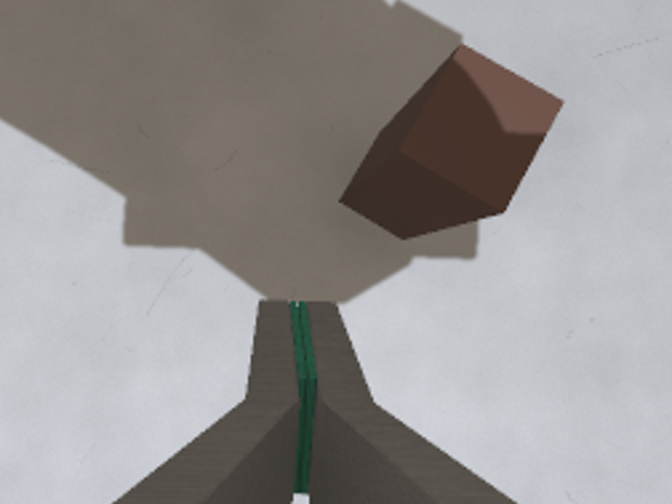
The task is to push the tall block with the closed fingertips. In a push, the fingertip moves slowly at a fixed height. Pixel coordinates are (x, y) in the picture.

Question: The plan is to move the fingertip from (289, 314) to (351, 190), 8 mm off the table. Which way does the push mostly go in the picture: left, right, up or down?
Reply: up

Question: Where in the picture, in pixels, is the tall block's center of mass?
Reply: (425, 162)

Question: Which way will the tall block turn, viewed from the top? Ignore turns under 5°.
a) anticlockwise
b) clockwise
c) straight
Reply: b
